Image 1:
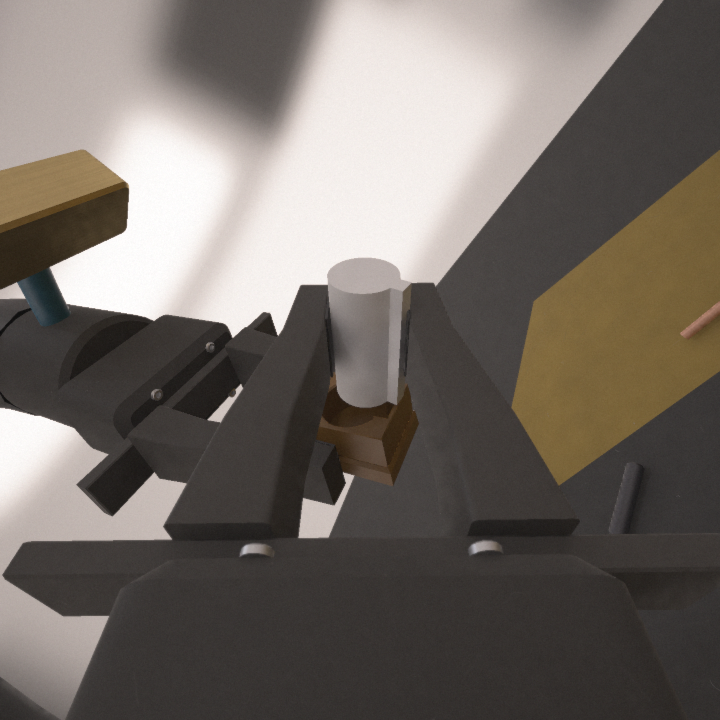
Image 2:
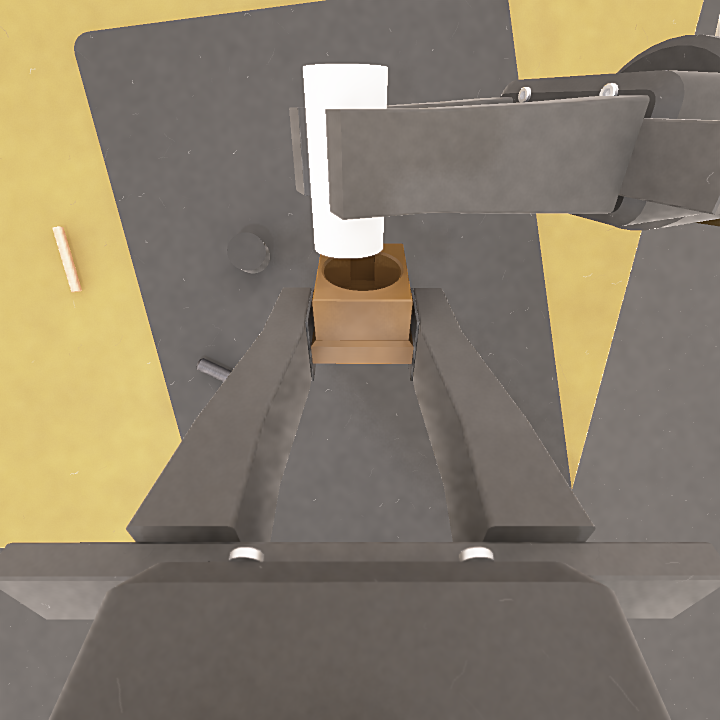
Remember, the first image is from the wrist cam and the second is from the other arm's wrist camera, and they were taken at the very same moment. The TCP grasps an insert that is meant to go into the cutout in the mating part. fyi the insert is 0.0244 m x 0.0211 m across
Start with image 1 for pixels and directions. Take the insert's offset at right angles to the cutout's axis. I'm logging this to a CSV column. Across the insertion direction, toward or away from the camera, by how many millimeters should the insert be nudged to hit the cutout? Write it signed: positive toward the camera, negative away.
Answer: 0.9
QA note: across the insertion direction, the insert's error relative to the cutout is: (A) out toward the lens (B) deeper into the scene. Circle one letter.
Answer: B
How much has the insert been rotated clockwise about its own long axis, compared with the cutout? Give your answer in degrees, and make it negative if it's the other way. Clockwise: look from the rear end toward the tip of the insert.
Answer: 7.7
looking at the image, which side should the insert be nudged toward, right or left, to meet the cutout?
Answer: left
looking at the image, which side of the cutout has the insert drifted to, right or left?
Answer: right
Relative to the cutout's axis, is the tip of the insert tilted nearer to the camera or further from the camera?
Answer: Further
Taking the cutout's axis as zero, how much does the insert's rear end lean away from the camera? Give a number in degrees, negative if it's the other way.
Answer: -5.1
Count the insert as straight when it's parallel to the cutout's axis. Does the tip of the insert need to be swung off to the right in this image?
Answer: Yes.
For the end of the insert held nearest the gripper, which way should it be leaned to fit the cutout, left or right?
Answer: left
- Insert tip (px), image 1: (366, 385)
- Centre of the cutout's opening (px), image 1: (352, 401)
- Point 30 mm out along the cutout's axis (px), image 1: (334, 334)
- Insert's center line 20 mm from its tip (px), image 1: (365, 342)
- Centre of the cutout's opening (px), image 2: (362, 268)
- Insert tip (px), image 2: (349, 246)
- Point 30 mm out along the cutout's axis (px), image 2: (362, 165)
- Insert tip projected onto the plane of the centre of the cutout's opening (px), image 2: (349, 260)
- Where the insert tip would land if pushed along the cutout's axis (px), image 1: (368, 395)
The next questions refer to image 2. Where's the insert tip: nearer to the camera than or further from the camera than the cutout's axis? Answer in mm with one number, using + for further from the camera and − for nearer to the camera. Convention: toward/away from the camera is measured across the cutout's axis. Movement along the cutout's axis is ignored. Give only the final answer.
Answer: 4.8
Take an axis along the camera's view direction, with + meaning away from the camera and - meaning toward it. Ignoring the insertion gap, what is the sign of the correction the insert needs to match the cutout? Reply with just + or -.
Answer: -
